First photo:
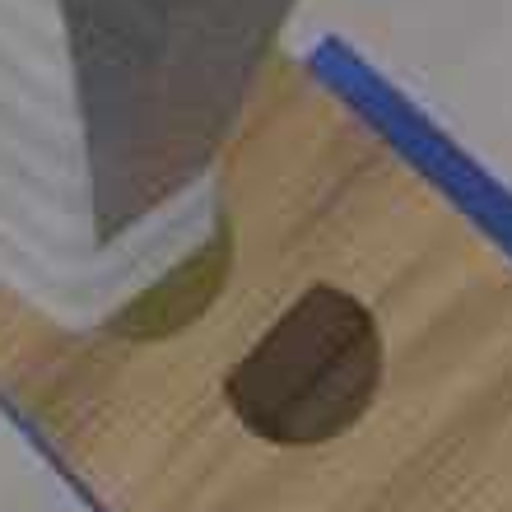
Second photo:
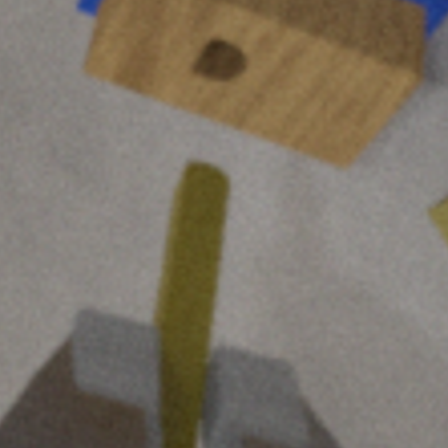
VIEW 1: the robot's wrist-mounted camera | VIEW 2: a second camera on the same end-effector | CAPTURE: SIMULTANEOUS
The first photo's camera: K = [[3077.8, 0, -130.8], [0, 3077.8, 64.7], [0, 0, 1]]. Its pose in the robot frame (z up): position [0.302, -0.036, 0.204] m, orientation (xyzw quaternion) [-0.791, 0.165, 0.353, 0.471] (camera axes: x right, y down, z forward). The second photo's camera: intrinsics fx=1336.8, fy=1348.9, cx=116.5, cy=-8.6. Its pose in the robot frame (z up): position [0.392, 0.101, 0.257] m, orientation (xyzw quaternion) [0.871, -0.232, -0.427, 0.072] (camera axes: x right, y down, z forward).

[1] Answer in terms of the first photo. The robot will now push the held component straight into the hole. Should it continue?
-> No. Turn the held component 7 degrees clockwise, as seen from its tail end. Then push it straight in.

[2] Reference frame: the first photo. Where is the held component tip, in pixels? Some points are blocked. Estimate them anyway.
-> (146, 253)

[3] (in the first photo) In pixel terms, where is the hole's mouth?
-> (301, 363)

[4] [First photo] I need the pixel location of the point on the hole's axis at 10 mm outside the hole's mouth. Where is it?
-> (236, 316)

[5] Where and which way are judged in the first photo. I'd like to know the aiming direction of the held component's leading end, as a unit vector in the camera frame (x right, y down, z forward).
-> [0.45, 0.32, 0.84]

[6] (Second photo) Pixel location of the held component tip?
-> (198, 181)

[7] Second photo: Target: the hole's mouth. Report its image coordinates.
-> (216, 60)

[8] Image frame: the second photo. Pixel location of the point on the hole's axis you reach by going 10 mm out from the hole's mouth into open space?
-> (208, 112)

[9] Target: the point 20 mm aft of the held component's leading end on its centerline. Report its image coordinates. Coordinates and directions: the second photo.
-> (179, 309)

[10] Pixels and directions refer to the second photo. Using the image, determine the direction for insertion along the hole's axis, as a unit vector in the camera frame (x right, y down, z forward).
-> [0.16, -0.70, 0.70]

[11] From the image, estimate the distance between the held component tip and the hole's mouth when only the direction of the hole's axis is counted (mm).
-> 22 mm

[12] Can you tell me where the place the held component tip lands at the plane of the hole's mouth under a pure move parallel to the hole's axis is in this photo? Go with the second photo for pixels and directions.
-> (216, 60)

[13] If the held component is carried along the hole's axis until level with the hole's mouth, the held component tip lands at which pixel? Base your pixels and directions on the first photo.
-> (299, 363)
